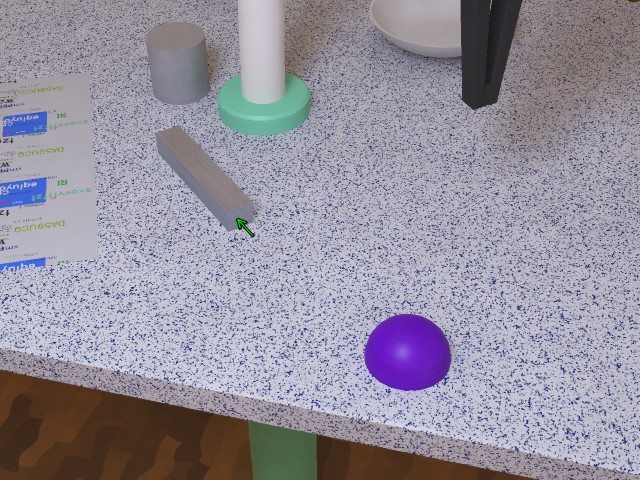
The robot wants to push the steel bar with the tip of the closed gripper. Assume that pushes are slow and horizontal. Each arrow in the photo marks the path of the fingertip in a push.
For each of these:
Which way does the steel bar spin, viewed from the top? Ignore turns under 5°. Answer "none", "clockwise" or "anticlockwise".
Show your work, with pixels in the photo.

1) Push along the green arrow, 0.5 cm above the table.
Center of mass: (202, 175)
Path: (252, 235) to (237, 219)
The line of the push goes through the center of mass.
That leaves almost no lever to turn it.
Answer: none
